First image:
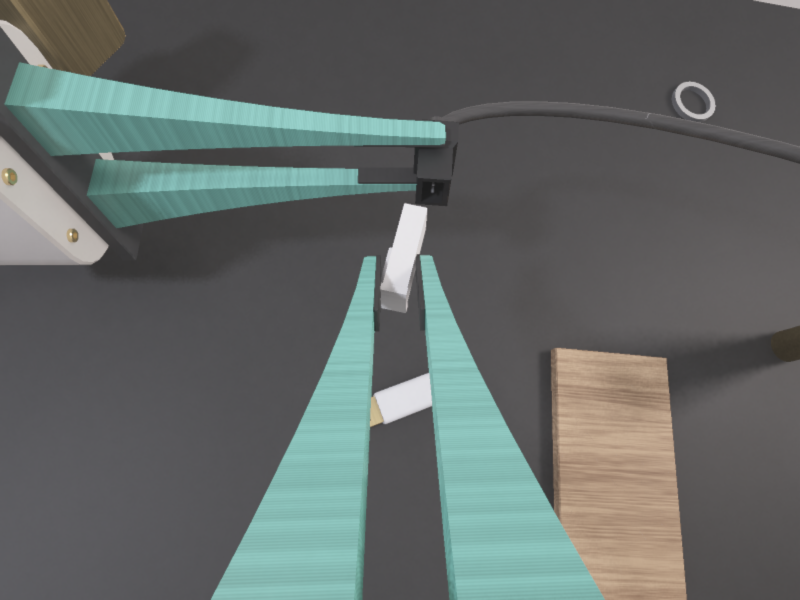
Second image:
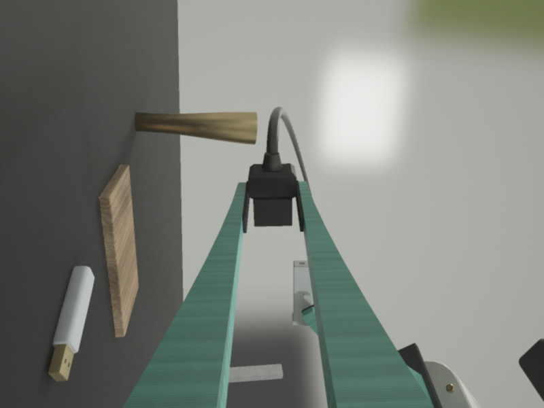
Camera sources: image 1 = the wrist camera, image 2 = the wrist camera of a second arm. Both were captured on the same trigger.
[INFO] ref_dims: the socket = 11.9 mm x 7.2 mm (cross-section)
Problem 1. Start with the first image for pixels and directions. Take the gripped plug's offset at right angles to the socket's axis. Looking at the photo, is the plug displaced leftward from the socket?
Yes
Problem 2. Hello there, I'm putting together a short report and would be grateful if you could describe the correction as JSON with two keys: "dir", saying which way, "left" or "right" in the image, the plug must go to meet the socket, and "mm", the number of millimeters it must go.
{"dir": "right", "mm": 5}
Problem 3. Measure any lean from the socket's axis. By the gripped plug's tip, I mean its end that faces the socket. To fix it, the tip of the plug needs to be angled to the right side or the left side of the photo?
It needs to be angled to the left side.
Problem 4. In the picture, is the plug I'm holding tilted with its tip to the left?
No
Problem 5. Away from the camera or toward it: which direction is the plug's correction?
Away from the camera.
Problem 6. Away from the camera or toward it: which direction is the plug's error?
Toward the camera.
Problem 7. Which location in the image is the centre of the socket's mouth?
x=432, y=192
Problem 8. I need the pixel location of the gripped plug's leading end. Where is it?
x=415, y=215
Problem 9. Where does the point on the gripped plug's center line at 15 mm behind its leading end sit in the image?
x=404, y=259
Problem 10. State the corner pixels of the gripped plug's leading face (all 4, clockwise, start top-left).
x=404, y=202, x=427, y=207, x=425, y=228, x=404, y=223
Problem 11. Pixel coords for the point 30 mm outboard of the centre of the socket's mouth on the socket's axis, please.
x=427, y=272
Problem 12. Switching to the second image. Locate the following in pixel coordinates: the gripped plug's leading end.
x=306, y=263
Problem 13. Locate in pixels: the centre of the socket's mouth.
x=273, y=220
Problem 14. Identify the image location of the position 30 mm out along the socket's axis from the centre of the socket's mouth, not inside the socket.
x=274, y=278
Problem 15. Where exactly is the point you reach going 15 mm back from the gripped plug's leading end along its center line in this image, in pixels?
x=306, y=293
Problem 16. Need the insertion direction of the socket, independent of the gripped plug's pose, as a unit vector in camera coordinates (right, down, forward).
[-0.01, -0.91, -0.41]
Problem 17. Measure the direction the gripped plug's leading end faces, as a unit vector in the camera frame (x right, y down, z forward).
[-0.01, -0.96, -0.27]
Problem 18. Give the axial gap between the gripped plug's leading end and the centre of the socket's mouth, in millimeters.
19
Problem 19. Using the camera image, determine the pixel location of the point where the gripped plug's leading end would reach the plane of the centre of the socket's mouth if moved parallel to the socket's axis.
x=307, y=225
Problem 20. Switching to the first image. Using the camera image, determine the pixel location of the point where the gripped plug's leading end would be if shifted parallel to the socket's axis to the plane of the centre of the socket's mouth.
x=419, y=164
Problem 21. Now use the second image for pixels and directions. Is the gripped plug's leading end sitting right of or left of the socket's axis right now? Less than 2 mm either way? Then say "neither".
right
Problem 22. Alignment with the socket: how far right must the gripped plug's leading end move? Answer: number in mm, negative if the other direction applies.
-15
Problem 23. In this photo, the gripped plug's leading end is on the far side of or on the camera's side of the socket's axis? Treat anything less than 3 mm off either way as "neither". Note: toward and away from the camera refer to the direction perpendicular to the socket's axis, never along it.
camera's side
